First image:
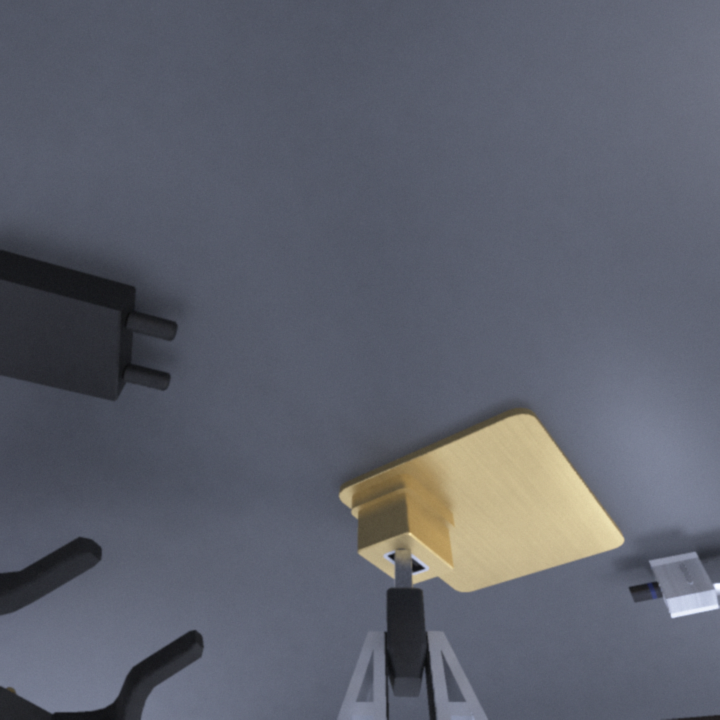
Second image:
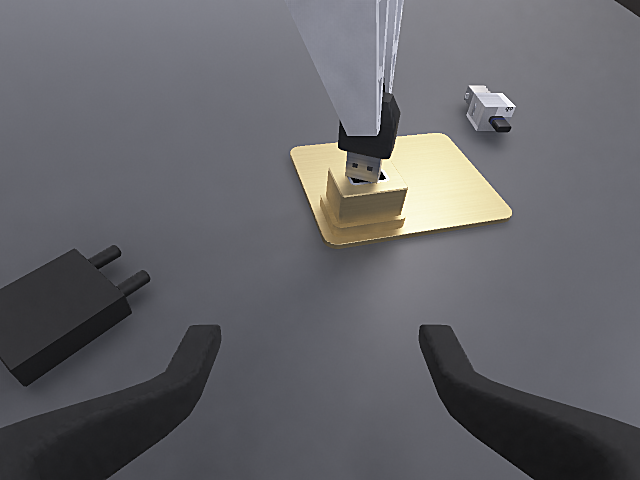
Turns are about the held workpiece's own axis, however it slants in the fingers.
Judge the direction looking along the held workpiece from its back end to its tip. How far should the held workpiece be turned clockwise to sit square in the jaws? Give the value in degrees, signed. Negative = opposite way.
0.0
